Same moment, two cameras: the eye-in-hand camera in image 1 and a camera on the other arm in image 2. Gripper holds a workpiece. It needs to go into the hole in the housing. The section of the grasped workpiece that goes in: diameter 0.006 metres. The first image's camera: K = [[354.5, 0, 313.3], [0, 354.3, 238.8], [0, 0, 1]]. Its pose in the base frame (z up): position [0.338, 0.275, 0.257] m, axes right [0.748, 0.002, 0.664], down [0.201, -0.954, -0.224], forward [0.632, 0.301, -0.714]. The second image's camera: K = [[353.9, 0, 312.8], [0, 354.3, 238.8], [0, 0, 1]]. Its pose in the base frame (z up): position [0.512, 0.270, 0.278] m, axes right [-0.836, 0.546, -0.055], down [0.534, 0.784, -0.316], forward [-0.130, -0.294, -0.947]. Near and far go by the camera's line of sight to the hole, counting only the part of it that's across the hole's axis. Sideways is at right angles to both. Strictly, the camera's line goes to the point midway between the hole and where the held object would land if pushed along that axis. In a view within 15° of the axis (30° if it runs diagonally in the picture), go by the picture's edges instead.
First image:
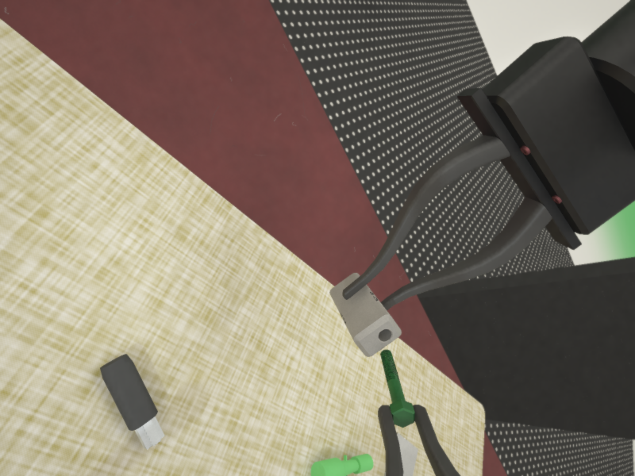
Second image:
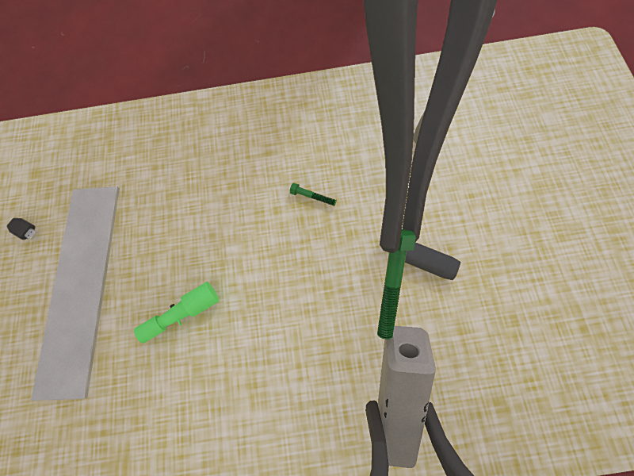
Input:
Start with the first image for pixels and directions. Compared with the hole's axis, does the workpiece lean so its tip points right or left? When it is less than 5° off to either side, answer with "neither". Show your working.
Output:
Tip at (385, 353)
30 mm back along its center line: (398, 399)
If it were straight, that would be at (411, 395)
The difference has a component of 13.7 px left
At about 2.32 px/mm, that's 13.7 / 2.32 = 5.9 mm
Its back end leans asin(5.9 / 30) = 11° that way, so its tip points right
Final answer: right
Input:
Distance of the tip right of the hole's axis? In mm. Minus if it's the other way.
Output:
-4.7
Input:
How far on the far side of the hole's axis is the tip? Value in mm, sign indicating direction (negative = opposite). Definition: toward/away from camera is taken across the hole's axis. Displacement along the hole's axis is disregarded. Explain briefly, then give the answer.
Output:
The first image: tip at (385, 353), hole at (385, 335)
The second image: tip at (384, 335), hole at (408, 349)
Let g be the gap along the axis, d the offset away from the first image's camera, and s the offset to the right in the first image
s ≈ -4.7 mm
In the first image it looks 7.4 mm out along the axis: 0.63 g + 0.78 d + 0.02 s = 7.4
In the second image it looks 3.1 mm out along the axis: 0.72 g - 0.11 d - 0.68 s = 3.1
Solving: g = 1.2 mm, d = 8.6 mm
Final answer: 8.6
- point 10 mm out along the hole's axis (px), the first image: (393, 347)
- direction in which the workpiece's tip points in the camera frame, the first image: [0.02, -0.35, 0.94]
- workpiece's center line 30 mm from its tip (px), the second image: (396, 260)
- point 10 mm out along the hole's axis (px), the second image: (412, 328)
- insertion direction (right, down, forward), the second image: [0.01, 0.88, 0.47]
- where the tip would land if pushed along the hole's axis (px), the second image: (384, 337)
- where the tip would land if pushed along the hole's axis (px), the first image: (385, 352)
